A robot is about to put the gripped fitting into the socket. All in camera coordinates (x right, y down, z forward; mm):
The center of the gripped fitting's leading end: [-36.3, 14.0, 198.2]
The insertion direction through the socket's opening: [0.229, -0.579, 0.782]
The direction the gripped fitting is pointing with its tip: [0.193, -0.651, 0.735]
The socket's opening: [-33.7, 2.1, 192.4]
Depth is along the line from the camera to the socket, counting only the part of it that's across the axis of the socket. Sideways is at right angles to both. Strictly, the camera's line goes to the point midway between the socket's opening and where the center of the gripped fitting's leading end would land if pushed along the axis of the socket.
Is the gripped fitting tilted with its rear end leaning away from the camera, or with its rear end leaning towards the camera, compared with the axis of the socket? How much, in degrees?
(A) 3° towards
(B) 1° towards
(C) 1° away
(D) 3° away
D

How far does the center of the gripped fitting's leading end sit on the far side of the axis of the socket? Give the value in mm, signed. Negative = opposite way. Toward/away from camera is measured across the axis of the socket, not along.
+12

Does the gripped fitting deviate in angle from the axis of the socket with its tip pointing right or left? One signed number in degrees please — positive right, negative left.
-4
